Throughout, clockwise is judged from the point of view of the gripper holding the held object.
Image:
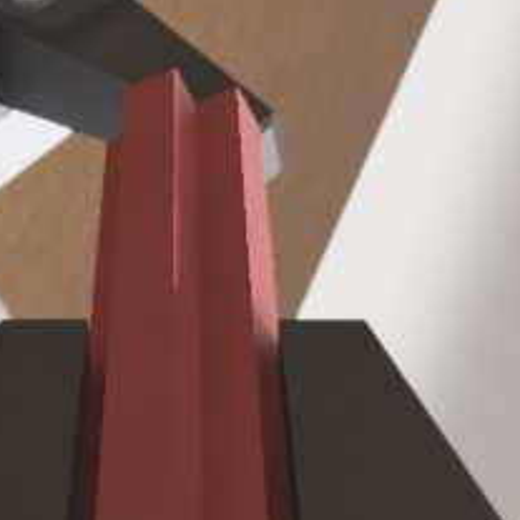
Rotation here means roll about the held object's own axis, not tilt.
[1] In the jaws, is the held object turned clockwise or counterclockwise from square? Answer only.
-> counterclockwise
